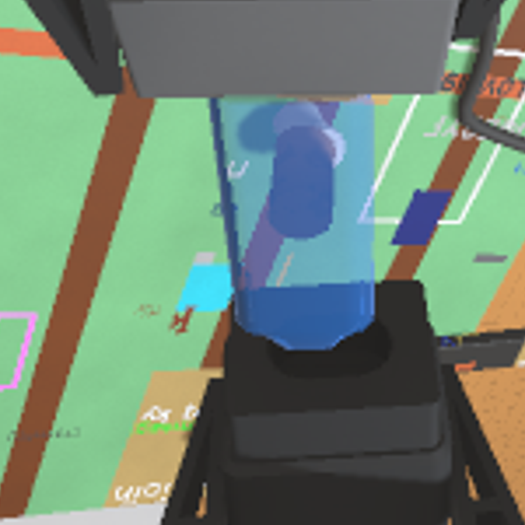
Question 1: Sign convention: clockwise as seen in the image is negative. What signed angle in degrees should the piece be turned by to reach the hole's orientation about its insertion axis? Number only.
3.8

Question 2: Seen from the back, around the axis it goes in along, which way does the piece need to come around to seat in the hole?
Counterclockwise

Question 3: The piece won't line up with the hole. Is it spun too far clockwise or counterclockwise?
It's spun 3.8° too far clockwise.

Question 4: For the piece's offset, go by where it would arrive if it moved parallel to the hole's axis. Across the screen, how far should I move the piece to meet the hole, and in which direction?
2.3 mm to the right

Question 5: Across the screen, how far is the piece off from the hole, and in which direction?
2.3 mm to the left

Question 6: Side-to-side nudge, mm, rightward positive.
2.3 mm

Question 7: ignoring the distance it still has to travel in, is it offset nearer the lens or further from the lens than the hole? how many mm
nearer the lens, 1.9 mm

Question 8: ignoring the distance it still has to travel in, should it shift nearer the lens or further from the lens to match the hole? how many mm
further from the lens, 1.9 mm
